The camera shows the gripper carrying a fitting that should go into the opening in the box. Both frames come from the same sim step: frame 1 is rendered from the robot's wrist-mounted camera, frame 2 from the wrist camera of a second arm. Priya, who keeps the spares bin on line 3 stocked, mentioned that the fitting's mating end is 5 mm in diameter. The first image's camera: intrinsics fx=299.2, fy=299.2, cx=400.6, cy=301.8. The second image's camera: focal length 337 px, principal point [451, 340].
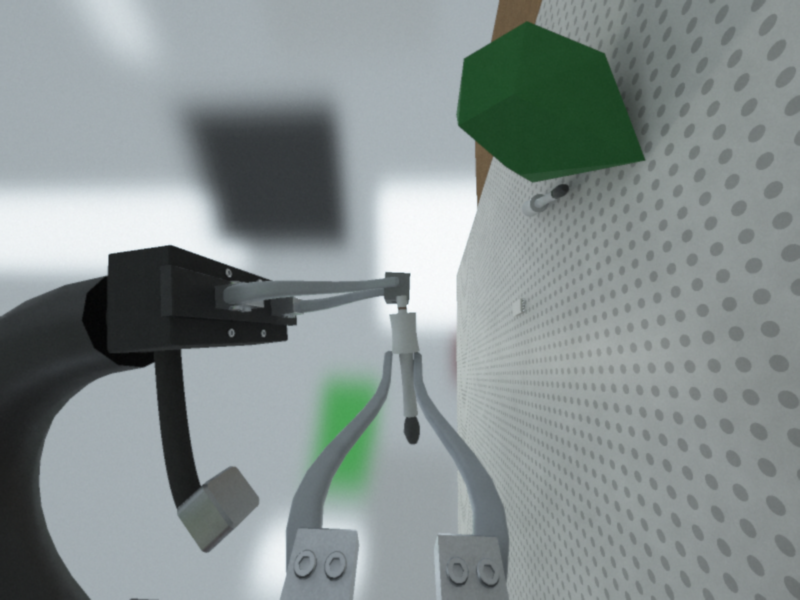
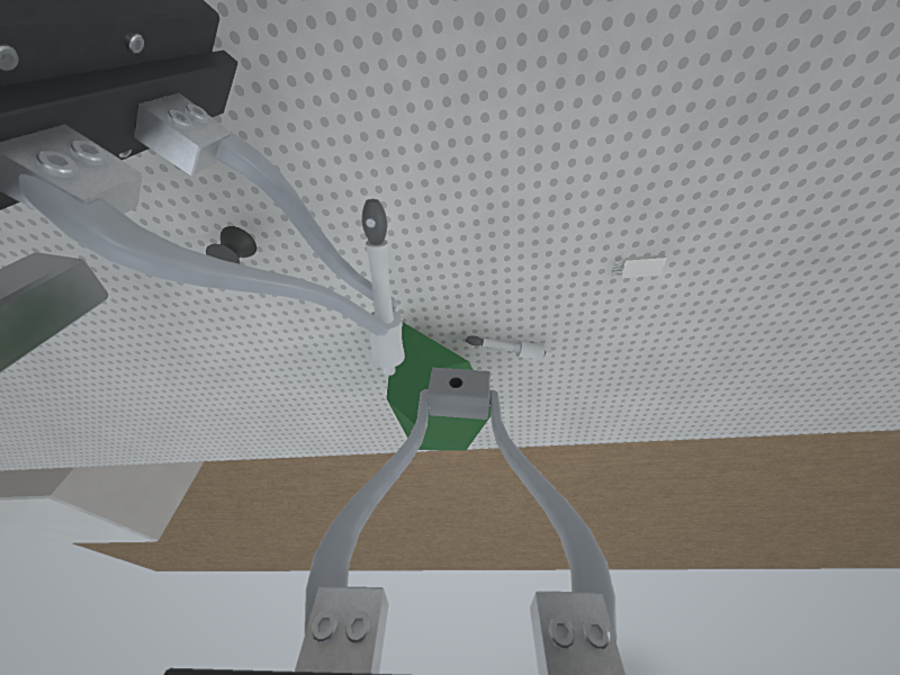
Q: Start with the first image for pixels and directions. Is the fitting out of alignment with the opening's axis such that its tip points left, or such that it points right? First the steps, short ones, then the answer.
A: Tip at [401, 296]
50 mm back along its center line: [409, 396]
If it were straight, that would be at [397, 398]
The difference has a component of 12.4 px right
At about 2.04 px/mm, that's 12.4 / 2.04 = 6.1 mm
Its tail end leans asin(6.1 / 50) = 7° that way, so its tip points left
Answer: Left

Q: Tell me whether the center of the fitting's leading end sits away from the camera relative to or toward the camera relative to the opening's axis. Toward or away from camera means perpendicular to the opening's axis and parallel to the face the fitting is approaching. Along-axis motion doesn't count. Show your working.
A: The first image: tip at [401, 296], opening at [396, 302]
The second image: tip at [389, 371], opening at [455, 382]
Let g be the gap along the axis, d the offset away from the first image's camera, and s the offset to the right in the first image
s ≈ 2.8 mm
In the first image it looks -3.1 mm out along the axis: 0.99 g + 0.12 d = -3.1
In the second image it looks -29.0 mm across the axis (right is positive): 0.99 d + 0.12 s = -29.0
Solving: g = 0.5 mm, d = -29.6 mm
Answer: Toward

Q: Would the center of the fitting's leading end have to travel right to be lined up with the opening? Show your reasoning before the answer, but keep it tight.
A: Tip at [401, 296], opening at [396, 302]
Gap along the axis ≈ 0.5 mm
Pushed straight in, it lands at [401, 295]
Its miss has a component of 5.0 px right
Scale that way ≈ 1.8 px/mm
Offset = 5.0 / 1.8 = 2.8 mm
Answer: No

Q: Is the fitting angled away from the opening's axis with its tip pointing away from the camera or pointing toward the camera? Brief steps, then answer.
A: If it were straight, the fitting would be seen about 82° from end-on
It's seen about 85° from end-on
Its tail end leans 85 - 82 = 3° away from the camera, so its tip points toward the camera
Answer: Toward
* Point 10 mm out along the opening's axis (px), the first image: [395, 318]
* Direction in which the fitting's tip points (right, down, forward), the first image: [-0.08, -0.99, 0.07]
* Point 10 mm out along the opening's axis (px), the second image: [455, 367]
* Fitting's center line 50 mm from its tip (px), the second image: [379, 266]
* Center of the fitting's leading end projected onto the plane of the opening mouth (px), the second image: [389, 372]

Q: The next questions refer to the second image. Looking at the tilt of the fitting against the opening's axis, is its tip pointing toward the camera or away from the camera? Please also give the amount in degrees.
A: Toward, 6°

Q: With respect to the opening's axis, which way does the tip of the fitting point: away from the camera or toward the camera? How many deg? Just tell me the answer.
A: Toward, 6°
